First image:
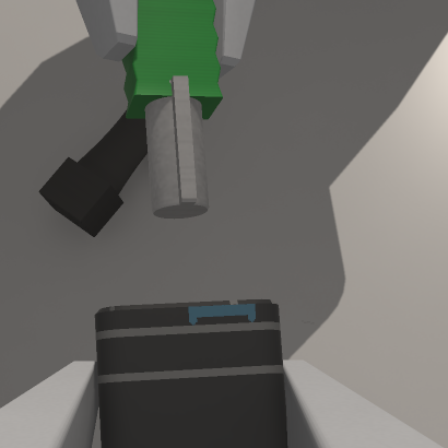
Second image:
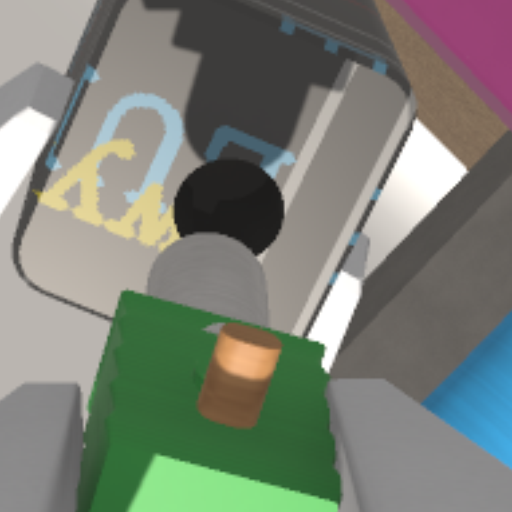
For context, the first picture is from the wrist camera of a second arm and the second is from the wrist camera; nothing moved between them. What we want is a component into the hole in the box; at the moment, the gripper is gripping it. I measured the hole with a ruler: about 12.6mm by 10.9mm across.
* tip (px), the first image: x=180, y=211
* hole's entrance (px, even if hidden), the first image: x=195, y=312
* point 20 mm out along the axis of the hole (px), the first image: x=188, y=206
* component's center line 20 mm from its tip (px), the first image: x=173, y=107
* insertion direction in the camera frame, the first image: [0.06, 0.99, -0.10]
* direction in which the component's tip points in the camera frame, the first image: [0.07, 0.99, -0.10]
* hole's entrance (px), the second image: x=228, y=211
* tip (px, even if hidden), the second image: x=206, y=287
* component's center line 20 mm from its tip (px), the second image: x=205, y=379
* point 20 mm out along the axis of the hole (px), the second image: x=232, y=285
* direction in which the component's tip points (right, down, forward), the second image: [0.03, -0.34, 0.94]
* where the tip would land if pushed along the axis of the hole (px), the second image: x=205, y=218
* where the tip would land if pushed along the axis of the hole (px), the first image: x=186, y=312
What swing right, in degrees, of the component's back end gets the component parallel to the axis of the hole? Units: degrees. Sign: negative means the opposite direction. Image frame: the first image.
1
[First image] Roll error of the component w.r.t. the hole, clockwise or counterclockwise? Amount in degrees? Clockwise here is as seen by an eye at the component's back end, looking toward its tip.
8 degrees counterclockwise
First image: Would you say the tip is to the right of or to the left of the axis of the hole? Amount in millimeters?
1.6 mm left
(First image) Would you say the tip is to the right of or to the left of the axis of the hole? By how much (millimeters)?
1.6 mm left
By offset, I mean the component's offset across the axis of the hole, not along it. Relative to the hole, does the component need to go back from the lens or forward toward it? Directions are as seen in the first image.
Back from the lens, 1.8 mm.
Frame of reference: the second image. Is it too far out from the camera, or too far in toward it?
Too far out from the camera, 0.6 mm.
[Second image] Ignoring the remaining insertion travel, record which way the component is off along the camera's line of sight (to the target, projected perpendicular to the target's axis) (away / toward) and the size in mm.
Away, 0.6 mm
